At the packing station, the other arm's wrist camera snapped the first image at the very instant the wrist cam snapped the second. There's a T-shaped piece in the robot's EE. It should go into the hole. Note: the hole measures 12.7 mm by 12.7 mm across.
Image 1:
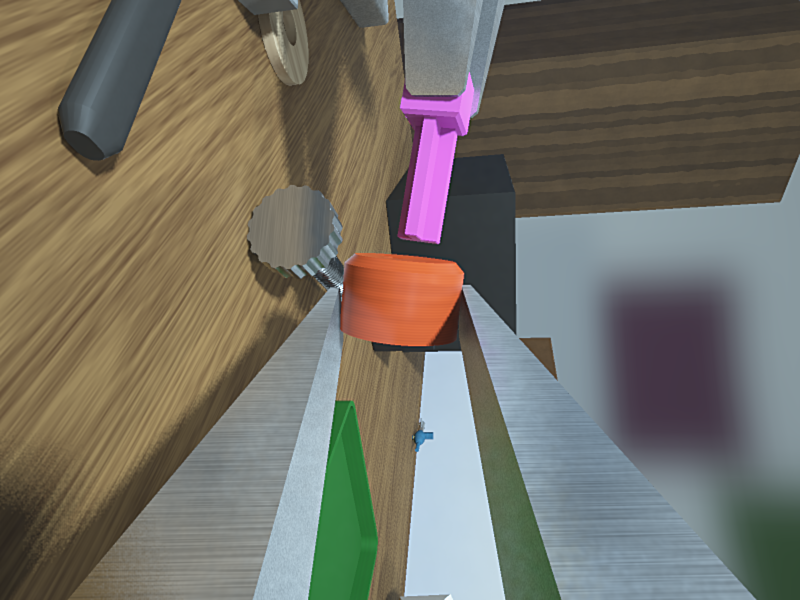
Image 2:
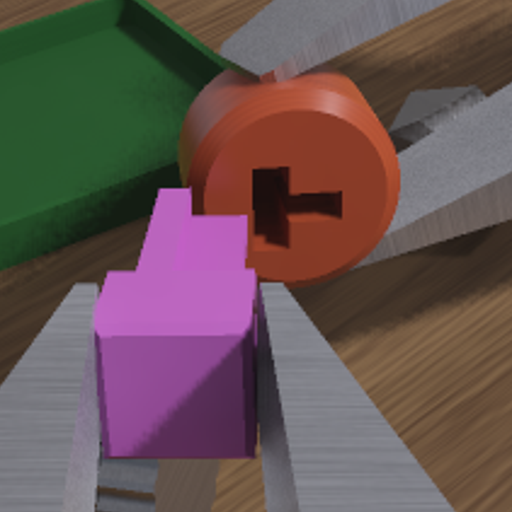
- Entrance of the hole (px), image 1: (399, 257)
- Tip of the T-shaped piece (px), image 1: (415, 238)
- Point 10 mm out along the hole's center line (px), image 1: (402, 218)
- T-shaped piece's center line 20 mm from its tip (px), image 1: (427, 168)
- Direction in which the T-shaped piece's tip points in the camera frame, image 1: [-0.16, 0.99, 0.00]
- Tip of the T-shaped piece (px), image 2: (204, 226)
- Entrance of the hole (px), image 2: (297, 208)
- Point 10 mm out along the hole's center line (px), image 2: (308, 236)
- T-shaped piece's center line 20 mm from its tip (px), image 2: (194, 286)
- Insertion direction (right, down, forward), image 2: [-0.07, -0.46, 0.88]
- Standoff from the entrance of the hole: 5.0 mm
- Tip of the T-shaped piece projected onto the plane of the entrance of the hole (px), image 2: (201, 212)
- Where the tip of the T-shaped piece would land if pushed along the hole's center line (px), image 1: (413, 256)
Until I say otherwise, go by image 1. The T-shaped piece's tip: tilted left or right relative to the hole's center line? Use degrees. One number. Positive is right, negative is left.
-4.1
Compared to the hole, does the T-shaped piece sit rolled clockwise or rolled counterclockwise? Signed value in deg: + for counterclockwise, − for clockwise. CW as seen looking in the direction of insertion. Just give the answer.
0.9
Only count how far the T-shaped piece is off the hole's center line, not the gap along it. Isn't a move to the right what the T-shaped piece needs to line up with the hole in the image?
No
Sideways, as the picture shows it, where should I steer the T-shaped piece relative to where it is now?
Further left
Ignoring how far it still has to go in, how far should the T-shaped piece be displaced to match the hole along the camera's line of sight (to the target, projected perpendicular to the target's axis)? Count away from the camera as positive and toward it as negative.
-13.0 mm
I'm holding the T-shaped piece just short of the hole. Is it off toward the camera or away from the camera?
It's off away from the camera.
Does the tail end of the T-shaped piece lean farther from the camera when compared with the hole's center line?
Yes
